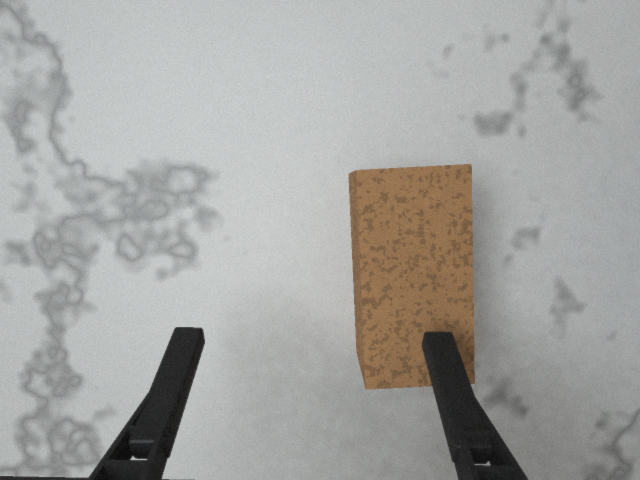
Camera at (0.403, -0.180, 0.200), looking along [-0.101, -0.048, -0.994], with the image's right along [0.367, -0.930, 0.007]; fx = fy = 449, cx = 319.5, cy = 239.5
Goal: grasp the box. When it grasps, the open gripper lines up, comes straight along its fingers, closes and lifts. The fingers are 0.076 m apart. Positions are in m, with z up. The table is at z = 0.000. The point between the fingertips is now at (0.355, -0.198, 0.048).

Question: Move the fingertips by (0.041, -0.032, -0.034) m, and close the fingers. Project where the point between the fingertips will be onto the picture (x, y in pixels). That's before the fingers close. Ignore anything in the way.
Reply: (420, 249)

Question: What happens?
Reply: It's held firmly, and lifts cleanly.
